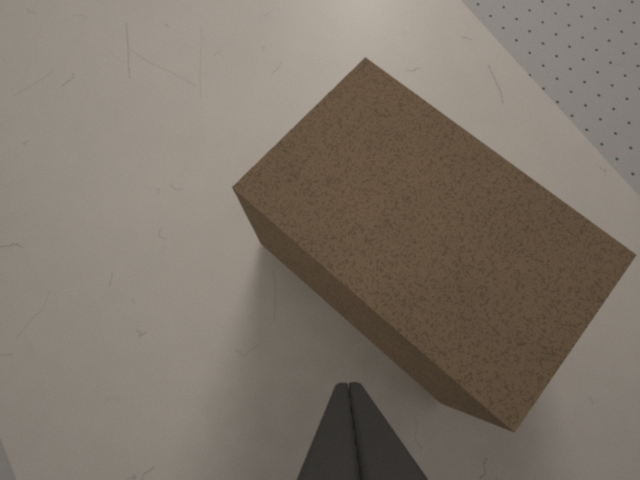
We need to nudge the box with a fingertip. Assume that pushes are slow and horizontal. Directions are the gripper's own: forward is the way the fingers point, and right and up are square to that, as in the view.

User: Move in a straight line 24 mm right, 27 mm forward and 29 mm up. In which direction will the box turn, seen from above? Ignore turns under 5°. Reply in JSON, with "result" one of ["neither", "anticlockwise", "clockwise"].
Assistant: {"result": "neither"}

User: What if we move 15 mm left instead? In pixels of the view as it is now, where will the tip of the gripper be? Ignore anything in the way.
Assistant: [303, 387]

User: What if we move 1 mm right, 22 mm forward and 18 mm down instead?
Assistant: [345, 375]
